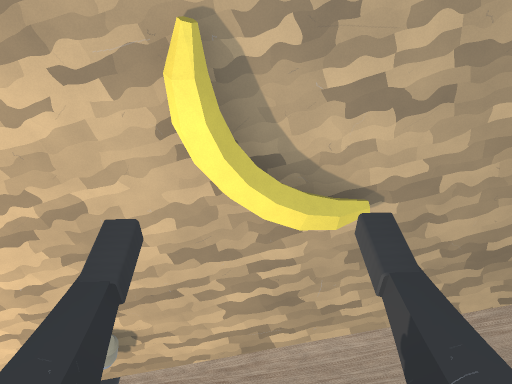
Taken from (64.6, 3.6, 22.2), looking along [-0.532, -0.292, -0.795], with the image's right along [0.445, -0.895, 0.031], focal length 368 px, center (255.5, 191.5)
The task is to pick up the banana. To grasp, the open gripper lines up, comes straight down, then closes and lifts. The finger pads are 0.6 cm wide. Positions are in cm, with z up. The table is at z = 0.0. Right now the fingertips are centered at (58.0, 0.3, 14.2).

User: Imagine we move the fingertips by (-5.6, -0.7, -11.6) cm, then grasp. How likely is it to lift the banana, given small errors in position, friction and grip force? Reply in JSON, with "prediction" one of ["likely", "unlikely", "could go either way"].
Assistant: {"prediction": "unlikely"}

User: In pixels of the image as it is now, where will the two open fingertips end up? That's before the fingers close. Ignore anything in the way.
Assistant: (167, 164) and (267, 162)

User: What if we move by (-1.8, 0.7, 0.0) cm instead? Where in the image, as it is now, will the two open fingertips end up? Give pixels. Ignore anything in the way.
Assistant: (105, 260) and (306, 254)

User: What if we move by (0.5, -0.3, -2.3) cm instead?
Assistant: (170, 175) and (355, 171)

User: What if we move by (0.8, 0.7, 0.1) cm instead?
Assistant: (122, 204) and (352, 198)

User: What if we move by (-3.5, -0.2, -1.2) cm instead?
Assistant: (128, 272) and (298, 267)
